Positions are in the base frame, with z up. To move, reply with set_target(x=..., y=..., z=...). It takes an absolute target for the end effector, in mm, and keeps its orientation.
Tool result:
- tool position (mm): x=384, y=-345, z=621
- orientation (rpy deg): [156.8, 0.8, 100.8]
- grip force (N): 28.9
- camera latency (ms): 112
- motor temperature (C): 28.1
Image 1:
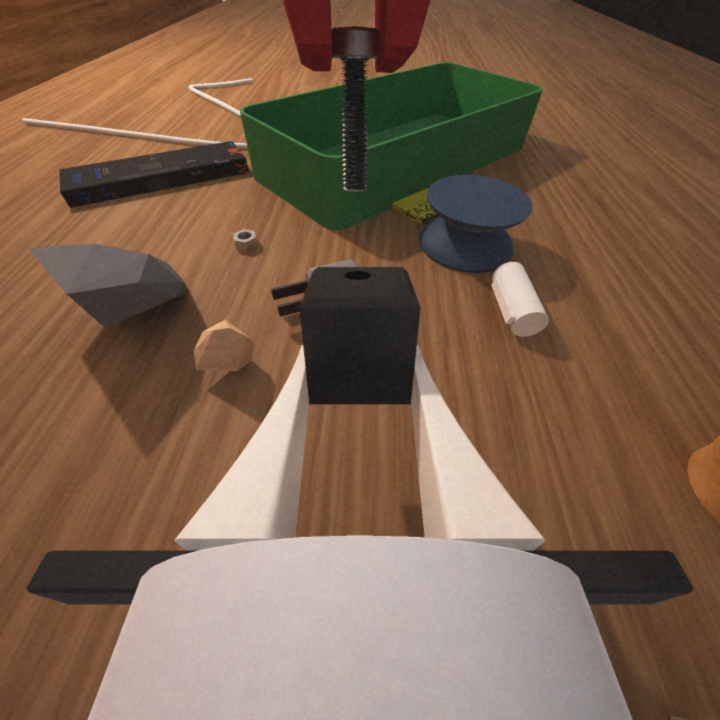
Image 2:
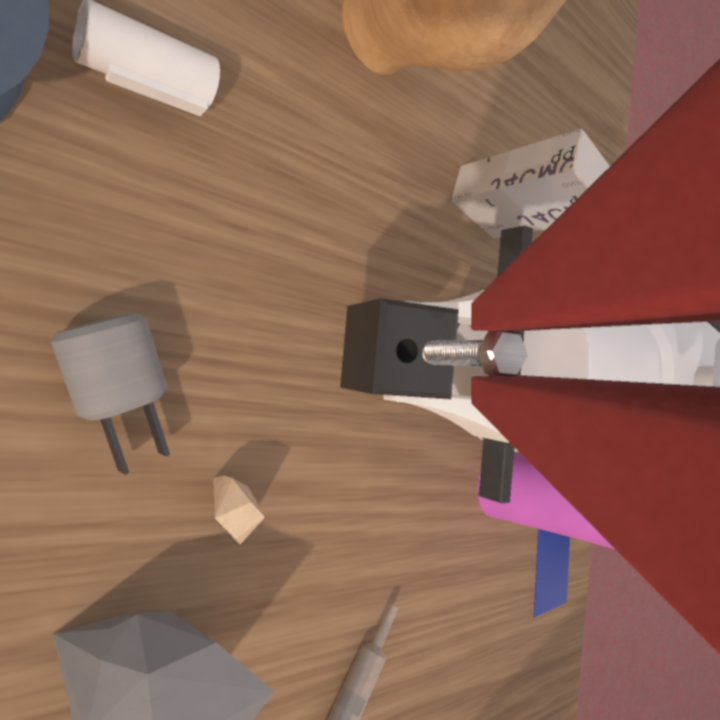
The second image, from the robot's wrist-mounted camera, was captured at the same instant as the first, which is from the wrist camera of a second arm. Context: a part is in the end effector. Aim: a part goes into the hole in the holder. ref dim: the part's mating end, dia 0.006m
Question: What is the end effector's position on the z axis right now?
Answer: 621
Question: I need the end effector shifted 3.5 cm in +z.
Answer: set_target(x=384, y=-345, z=656)
